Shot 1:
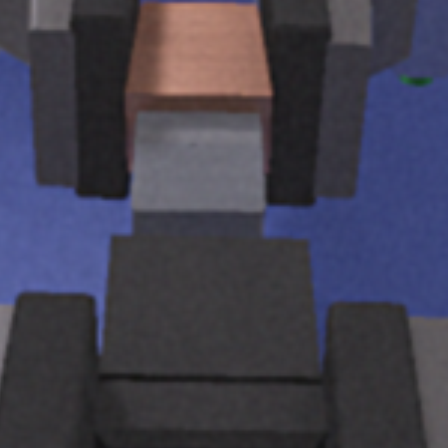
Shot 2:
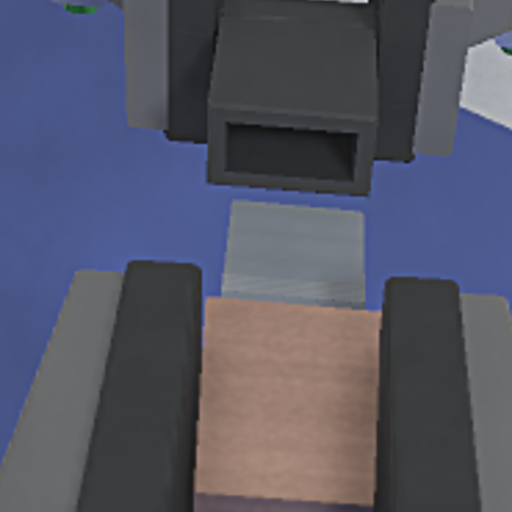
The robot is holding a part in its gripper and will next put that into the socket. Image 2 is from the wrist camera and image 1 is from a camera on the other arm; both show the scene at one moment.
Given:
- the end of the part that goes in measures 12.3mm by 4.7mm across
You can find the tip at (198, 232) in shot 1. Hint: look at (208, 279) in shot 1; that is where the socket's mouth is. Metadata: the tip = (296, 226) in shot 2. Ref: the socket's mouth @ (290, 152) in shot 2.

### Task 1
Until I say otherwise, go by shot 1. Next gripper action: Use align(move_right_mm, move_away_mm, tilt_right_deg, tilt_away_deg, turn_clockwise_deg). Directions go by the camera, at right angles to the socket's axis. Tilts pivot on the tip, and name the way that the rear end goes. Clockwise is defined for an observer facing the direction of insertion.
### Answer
align(1.0, -1.7, 0, 0, -1)
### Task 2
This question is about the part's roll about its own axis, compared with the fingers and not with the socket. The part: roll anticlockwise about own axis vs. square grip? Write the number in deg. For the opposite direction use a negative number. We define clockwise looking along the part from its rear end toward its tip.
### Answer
-1.7
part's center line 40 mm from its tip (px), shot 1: (199, 44)
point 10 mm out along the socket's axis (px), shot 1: (208, 219)
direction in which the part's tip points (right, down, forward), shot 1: [0.03, 0.68, -0.73]
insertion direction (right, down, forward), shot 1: [0.03, 0.68, -0.73]
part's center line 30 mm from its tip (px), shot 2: (286, 429)
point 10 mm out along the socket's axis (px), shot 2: (287, 205)
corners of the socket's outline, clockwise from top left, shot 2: (225, 122), (358, 133), (353, 182), (224, 171)
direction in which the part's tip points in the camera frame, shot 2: [-0.02, -0.70, 0.72]
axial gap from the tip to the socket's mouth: 10.7 mm
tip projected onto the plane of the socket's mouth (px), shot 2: (299, 169)
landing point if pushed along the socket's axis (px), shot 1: (197, 296)
